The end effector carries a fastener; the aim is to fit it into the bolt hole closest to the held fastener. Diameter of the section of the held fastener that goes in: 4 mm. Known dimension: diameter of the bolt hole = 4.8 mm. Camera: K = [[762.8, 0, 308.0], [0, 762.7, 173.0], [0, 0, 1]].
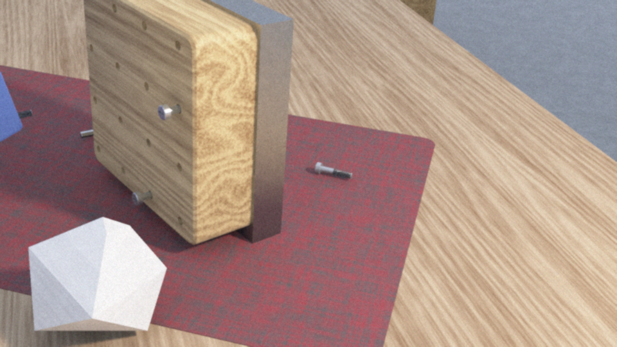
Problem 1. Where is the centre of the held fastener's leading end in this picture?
(31, 112)
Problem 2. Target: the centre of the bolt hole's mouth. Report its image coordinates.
(95, 100)
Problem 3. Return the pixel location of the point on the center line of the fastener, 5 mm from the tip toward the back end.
(22, 114)
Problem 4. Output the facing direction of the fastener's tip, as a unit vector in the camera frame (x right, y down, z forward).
[0.81, -0.25, 0.53]
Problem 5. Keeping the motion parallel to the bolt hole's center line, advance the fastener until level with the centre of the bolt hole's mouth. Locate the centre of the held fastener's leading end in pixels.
(91, 100)
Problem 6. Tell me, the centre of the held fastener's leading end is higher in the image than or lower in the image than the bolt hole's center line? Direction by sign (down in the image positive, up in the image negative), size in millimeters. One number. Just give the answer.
-0.6
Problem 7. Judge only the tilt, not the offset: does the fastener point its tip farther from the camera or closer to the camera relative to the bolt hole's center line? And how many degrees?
Hard to tell from this view: somewhere between 34° closer and 2° farther. I'd look again from closer, or from another side.
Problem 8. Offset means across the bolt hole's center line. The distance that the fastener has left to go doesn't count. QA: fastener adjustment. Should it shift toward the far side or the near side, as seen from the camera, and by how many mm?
Near side, 5.9 mm
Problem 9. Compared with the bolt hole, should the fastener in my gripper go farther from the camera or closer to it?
It should go closer to the camera.
